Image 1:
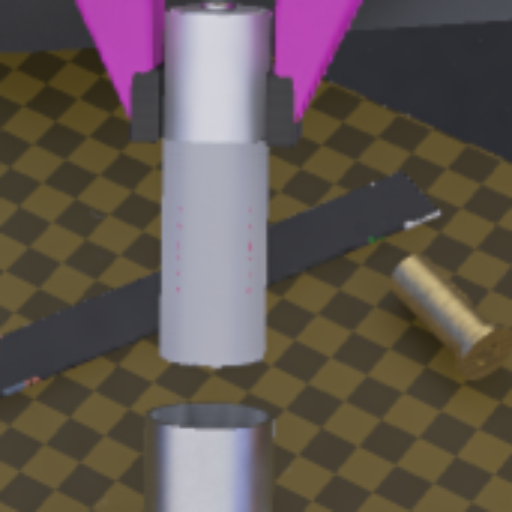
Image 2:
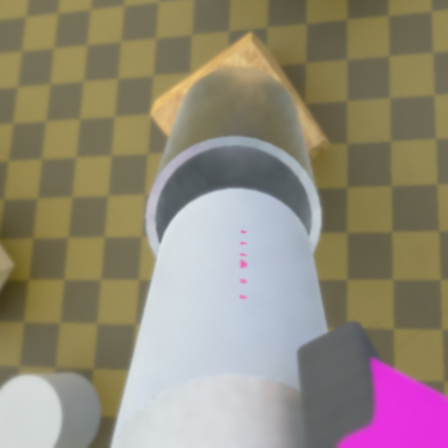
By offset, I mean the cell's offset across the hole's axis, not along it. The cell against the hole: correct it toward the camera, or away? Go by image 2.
toward the camera
